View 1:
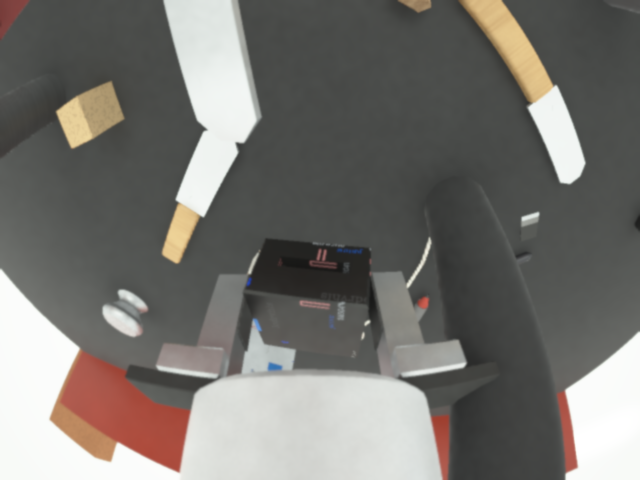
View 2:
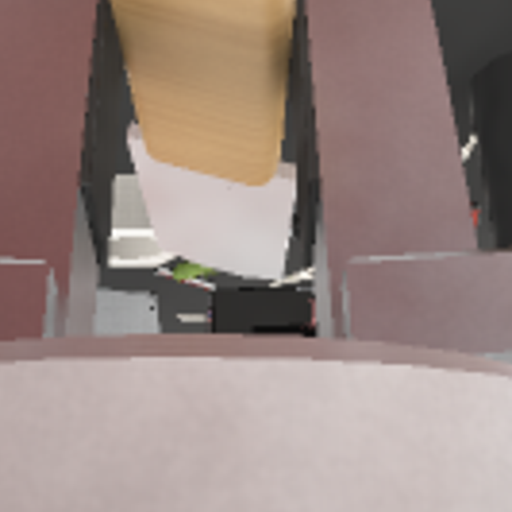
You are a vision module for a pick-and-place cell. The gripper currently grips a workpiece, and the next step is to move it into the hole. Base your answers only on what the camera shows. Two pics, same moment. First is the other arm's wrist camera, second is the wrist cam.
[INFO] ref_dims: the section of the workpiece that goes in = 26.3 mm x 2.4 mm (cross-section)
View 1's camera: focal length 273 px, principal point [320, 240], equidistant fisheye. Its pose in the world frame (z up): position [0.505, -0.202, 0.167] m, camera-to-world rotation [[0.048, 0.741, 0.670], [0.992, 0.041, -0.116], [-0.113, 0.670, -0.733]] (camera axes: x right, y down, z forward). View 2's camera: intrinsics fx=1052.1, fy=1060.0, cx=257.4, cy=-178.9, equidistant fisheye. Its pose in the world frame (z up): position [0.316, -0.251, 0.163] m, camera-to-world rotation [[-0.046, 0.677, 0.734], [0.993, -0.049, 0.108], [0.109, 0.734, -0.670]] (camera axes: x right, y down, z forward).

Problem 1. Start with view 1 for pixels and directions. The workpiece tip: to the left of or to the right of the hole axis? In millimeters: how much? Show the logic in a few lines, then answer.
Tip at [232, 140], hole at [313, 264]
Gap along the axis ≈ 51.3 mm
Pushed straight in, it lands at [257, 254]
Its miss has a component of 53.6 px left
Scale that way ≈ 2.4 px/mm
Offset = 53.6 / 2.4 = 22.3 mm
Answer: left, 22.3 mm

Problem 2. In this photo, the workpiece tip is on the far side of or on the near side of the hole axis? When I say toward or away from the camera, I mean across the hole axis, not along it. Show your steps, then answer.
View 1: tip at [232, 140], hole at [313, 264]
View 2: tip at [221, 267], hole at [310, 333]
Let g be the gap along the axis, d the offset away from view 1's camera, and s the offset to the right in view 1
s ≈ -22.3 mm
In view 1 it looks 40.1 mm out along the axis: 0.67 g + 0.73 d + 0.11 s = 40.1
In view 2 it looks -22.9 mm across the axis (right is positive): -0.77 d + 0.64 s = -22.9
Solving: g = 51.3 mm, d = 11.2 mm
Answer: far side

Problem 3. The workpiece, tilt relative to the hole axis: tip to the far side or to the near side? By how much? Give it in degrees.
far side, 3 degrees

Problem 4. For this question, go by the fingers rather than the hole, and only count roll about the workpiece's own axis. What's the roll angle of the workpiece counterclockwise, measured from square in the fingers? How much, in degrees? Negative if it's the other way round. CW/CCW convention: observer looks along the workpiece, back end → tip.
-16

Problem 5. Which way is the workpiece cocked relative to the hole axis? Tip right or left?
right

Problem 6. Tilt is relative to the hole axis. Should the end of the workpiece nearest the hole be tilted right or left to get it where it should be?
left

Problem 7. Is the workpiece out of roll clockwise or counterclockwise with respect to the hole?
clockwise

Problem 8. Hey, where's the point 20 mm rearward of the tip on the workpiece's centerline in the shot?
[216, 82]

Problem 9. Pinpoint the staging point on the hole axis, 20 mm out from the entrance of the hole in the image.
[311, 226]

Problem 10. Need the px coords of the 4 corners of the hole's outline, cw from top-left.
[280, 256], [350, 263], [349, 273], [277, 265]

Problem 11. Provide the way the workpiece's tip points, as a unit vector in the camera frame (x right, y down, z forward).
[0.10, 0.68, 0.72]

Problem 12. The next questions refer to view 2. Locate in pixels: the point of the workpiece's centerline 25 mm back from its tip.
[219, 238]

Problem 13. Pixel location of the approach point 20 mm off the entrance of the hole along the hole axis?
[319, 312]

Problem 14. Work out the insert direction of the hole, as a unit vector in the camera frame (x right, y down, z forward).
[-0.07, 0.67, 0.74]

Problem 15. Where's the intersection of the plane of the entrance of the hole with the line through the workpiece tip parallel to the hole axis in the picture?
[212, 328]

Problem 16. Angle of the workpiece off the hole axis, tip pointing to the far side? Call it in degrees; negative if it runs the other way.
6

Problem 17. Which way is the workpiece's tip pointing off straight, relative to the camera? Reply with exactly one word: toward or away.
away

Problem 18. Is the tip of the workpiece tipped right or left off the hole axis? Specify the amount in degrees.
right, 2 degrees

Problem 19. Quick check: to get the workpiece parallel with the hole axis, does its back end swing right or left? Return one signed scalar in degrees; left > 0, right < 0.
-2
